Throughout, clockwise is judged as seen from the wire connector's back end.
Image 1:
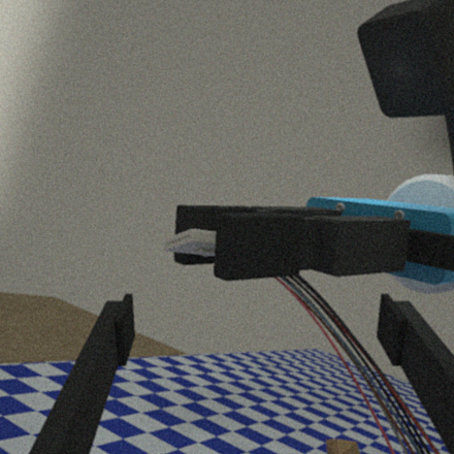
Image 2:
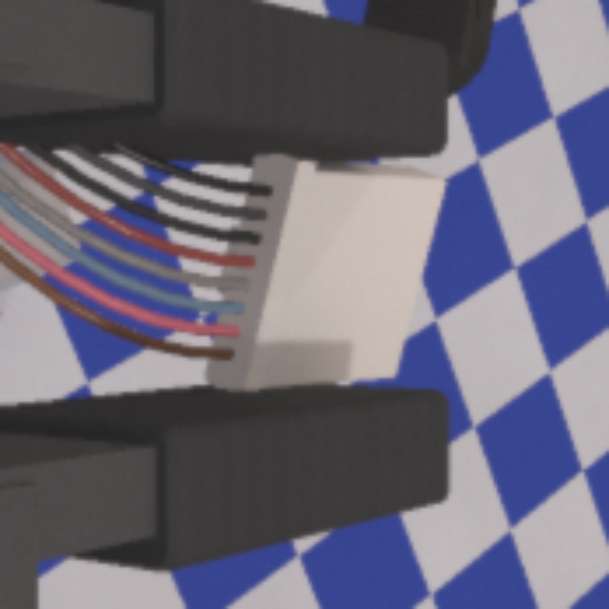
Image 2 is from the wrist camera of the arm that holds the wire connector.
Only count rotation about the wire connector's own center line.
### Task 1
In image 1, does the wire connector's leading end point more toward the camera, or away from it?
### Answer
Toward
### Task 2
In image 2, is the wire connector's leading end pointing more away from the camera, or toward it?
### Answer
Away
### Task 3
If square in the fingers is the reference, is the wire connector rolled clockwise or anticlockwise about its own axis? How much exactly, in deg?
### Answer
19 degrees clockwise
